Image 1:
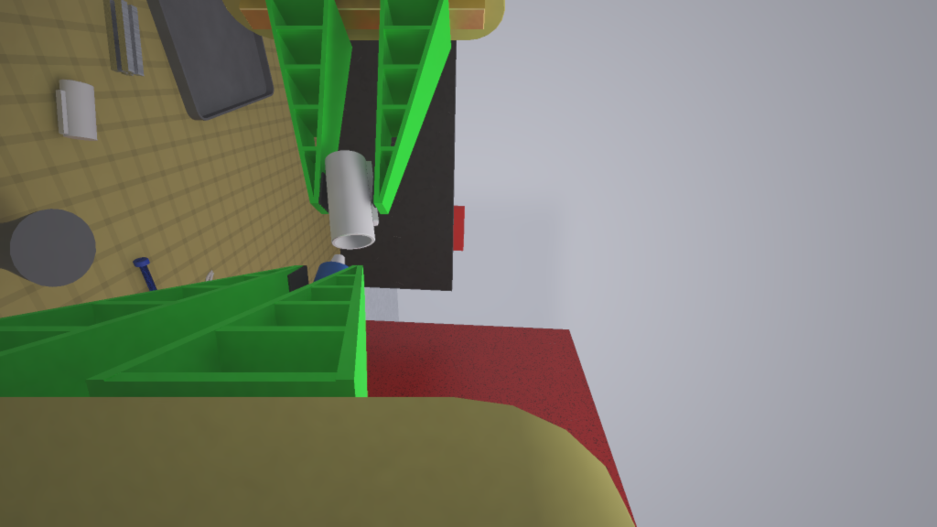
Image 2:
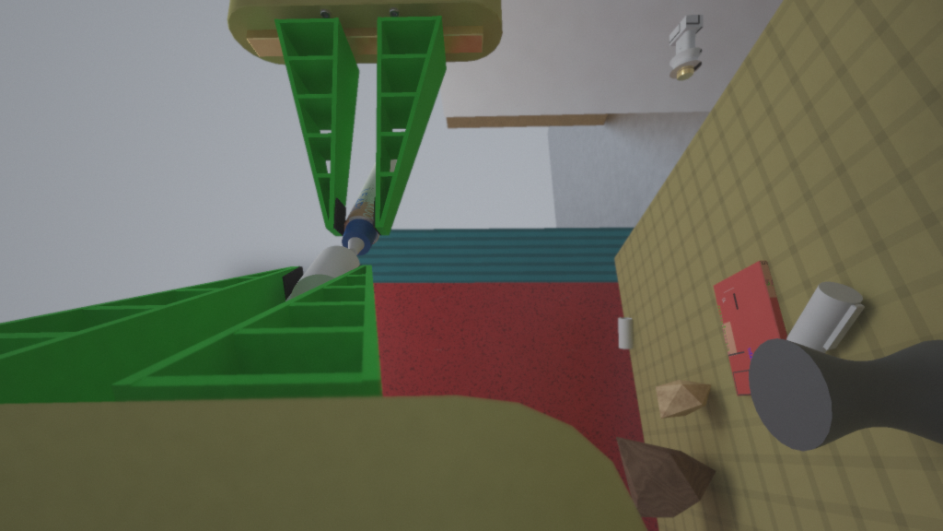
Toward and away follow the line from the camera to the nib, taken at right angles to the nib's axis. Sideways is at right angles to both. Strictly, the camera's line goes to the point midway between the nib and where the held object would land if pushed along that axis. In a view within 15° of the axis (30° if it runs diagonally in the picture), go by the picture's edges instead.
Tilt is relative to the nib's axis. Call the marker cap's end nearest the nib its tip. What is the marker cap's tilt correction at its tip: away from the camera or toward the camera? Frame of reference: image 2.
The tip needs 21.9° toward the camera.

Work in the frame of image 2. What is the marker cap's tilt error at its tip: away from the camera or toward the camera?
The tip is off by 21.9° away from the camera.

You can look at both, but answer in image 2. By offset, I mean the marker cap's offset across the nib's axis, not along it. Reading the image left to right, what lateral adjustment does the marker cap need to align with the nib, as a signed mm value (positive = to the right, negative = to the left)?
+3 mm

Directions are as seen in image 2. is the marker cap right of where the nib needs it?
no

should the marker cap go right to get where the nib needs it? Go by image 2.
yes

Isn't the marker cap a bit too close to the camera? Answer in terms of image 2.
No

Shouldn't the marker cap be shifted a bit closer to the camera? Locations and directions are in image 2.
Yes

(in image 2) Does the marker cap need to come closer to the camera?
Yes.
